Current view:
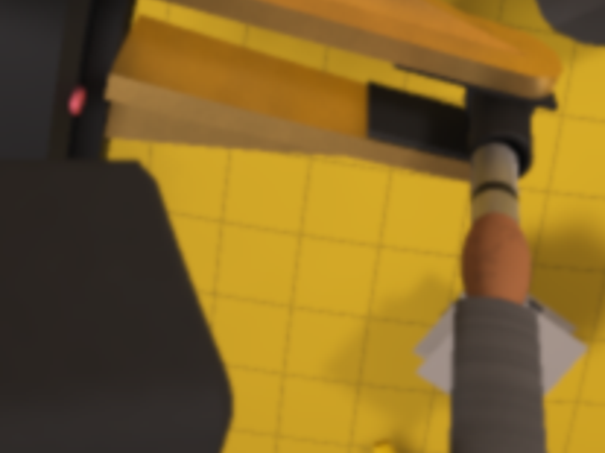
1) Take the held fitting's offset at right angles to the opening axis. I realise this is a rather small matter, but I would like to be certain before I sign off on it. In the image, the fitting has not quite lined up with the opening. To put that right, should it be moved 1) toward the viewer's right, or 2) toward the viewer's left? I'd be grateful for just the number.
1
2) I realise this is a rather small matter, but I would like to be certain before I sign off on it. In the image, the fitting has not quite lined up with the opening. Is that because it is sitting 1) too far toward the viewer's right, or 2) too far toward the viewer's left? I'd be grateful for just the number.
2
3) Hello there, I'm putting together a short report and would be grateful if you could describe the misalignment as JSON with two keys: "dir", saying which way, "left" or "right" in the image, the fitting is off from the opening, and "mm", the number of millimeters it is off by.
{"dir": "left", "mm": 1}
